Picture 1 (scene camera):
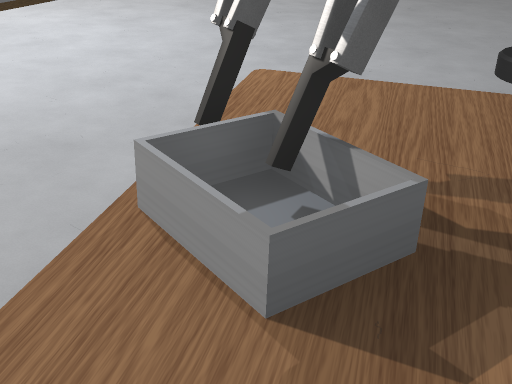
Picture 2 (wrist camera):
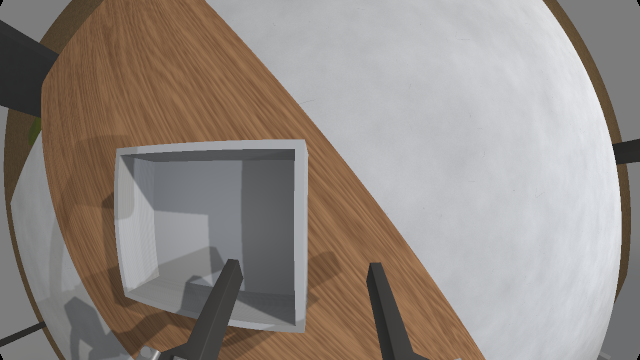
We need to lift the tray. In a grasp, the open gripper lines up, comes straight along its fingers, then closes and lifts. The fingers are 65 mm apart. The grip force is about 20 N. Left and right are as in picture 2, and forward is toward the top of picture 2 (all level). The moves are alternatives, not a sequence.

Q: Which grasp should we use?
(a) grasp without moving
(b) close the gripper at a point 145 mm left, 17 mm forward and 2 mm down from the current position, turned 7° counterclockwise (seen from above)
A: (a)
